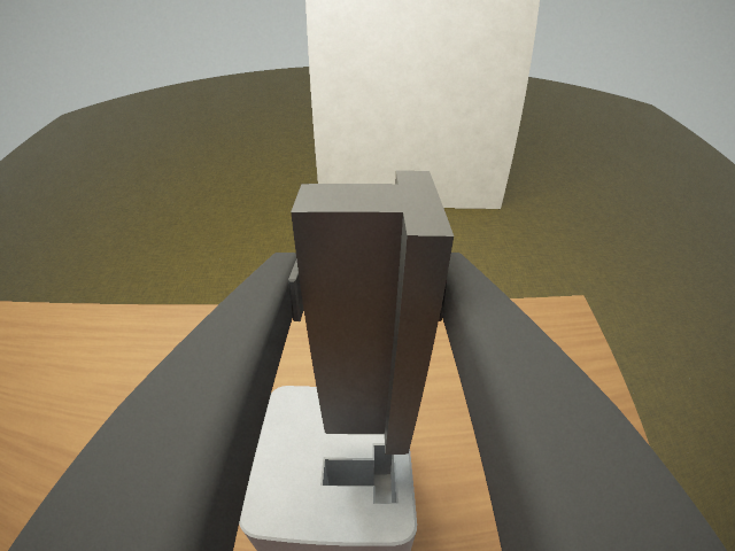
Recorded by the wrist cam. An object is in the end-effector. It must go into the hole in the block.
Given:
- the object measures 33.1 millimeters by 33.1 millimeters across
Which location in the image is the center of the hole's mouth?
[359, 472]
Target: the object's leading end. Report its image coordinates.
[366, 418]
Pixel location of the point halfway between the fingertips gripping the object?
[367, 269]
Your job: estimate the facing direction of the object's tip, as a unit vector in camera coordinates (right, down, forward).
[-0.01, 0.78, 0.62]
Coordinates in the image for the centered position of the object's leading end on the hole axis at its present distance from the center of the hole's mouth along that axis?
[357, 429]
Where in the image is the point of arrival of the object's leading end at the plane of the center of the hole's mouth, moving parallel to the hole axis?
[366, 462]
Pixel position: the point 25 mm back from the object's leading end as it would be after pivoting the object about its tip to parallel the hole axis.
[365, 376]
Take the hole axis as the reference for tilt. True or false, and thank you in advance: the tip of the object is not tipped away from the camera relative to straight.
False
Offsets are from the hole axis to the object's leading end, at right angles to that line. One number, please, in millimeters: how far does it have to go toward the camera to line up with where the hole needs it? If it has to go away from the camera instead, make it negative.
+5.5 mm
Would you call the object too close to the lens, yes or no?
No
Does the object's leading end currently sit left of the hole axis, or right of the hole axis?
right
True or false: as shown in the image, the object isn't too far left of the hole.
True
